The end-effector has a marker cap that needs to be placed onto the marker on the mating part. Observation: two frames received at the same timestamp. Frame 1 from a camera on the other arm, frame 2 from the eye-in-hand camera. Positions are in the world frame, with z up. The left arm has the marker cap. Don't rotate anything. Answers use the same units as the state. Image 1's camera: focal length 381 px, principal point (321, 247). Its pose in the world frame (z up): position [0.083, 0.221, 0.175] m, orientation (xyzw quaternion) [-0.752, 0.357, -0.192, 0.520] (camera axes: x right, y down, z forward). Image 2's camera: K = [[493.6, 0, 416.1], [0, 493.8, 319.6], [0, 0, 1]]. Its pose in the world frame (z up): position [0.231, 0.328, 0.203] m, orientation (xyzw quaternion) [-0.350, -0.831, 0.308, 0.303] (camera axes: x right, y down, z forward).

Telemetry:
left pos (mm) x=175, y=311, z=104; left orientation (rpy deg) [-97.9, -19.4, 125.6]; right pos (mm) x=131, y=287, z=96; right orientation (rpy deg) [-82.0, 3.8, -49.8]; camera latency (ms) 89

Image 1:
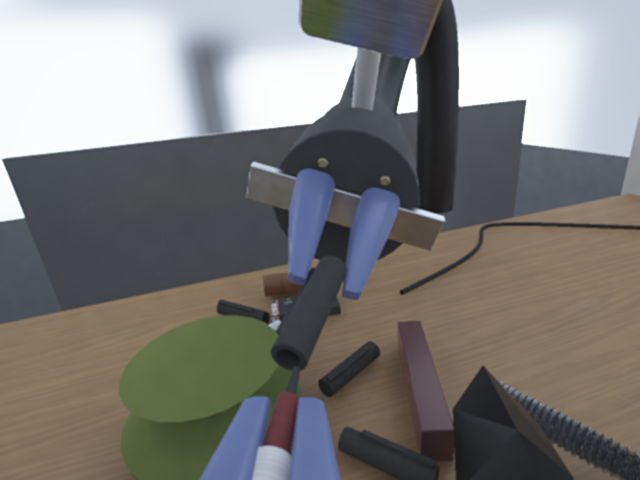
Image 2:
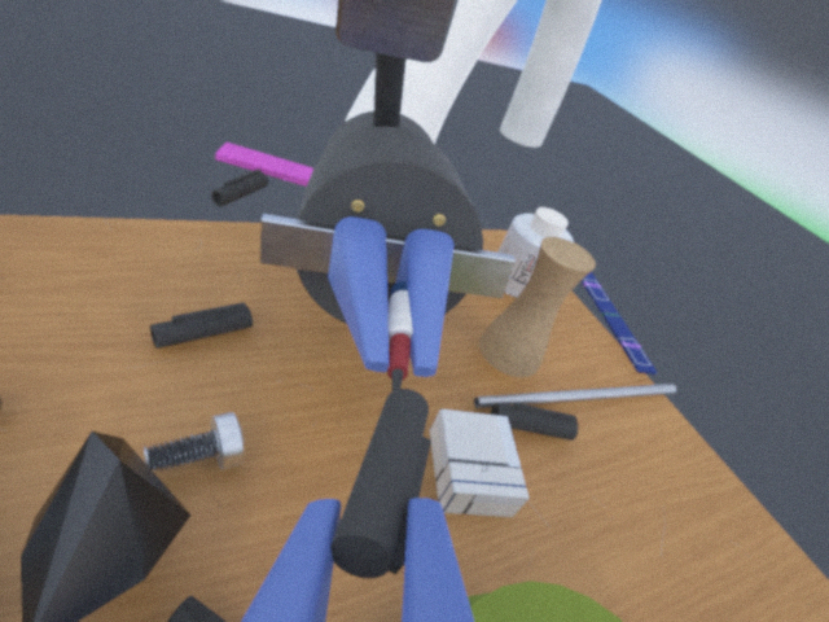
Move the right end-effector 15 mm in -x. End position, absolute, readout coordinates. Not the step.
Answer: x=116, y=287, z=96
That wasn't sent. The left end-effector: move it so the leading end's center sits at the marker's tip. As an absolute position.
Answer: x=174, y=306, z=103
